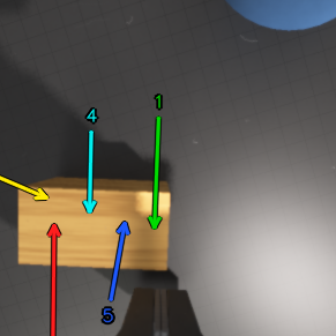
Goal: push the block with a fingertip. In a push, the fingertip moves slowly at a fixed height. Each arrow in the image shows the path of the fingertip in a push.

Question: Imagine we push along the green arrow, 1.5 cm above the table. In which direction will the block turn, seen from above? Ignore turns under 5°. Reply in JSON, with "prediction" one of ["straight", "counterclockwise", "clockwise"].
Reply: {"prediction": "clockwise"}
